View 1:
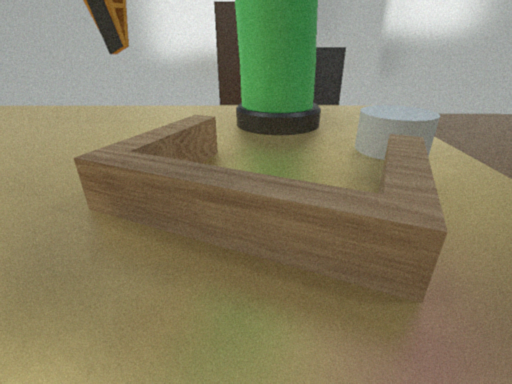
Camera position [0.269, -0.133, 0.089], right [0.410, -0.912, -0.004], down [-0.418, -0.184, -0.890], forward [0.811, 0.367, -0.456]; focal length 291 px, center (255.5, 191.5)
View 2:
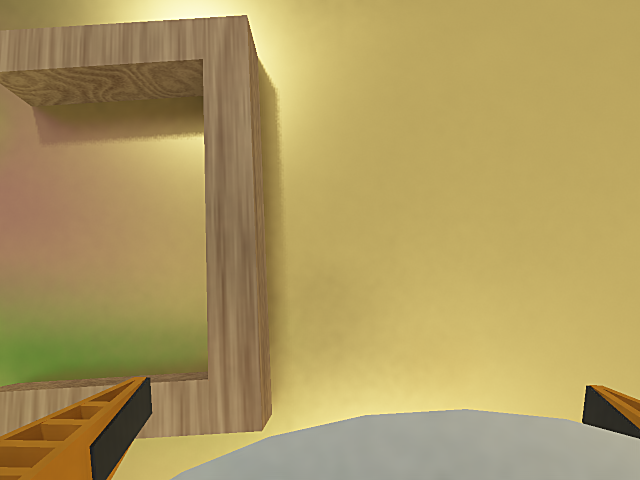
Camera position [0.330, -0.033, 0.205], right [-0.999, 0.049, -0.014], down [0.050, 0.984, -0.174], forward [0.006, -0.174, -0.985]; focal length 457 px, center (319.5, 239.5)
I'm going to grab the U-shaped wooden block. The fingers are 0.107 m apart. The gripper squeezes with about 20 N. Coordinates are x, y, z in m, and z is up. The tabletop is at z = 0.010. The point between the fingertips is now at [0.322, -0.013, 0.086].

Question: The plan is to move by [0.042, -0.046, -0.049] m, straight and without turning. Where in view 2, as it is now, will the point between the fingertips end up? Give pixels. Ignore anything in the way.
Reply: [233, 252]

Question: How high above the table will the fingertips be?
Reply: 0.027 m

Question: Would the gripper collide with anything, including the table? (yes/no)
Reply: no
